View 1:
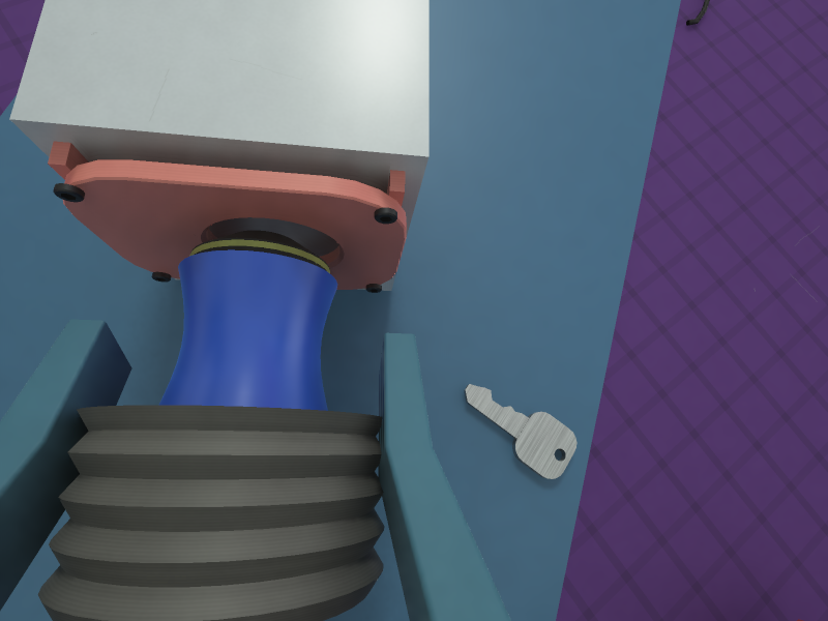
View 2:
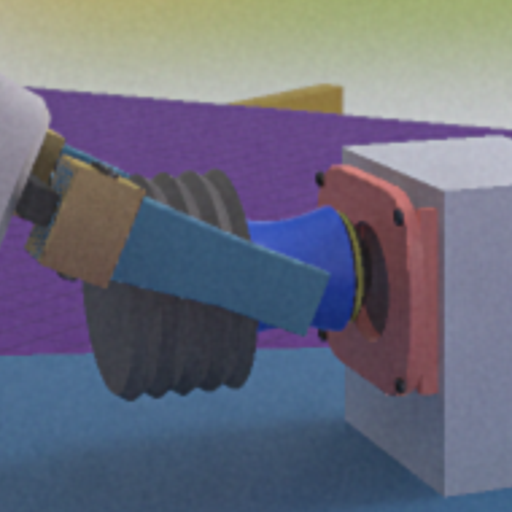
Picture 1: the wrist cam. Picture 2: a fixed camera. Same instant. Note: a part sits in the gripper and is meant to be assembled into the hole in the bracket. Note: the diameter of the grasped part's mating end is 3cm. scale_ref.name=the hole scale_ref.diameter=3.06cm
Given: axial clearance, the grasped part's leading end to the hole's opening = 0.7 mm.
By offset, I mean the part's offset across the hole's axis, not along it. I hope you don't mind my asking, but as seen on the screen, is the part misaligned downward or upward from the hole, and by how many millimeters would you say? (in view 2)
Upward, 4 mm

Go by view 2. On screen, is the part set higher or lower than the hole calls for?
higher
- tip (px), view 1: [265, 245]
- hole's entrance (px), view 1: [275, 249]
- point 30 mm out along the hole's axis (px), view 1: [262, 375]
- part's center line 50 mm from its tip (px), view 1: [240, 475]
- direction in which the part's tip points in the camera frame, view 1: [0.01, -0.96, 0.28]
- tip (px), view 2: [361, 266]
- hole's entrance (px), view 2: [366, 281]
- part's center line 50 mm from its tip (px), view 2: [181, 283]
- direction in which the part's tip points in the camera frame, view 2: [0.92, -0.10, 0.38]
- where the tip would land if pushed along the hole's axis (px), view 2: [364, 265]
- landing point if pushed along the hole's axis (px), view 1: [265, 242]

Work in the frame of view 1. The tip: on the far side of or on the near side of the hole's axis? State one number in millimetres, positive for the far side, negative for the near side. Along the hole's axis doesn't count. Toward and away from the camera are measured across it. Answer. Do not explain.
-4
